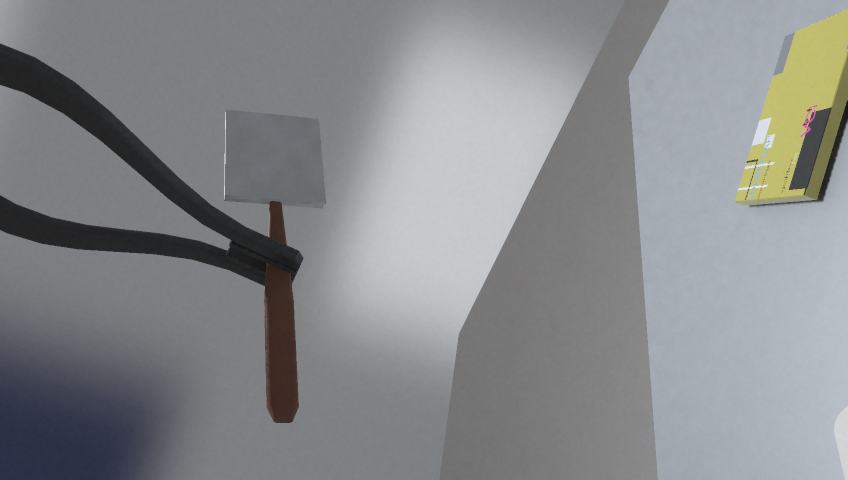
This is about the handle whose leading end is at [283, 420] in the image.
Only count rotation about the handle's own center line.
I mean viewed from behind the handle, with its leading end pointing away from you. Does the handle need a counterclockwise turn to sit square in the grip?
Yes
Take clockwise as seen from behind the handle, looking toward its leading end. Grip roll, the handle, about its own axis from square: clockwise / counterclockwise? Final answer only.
Clockwise
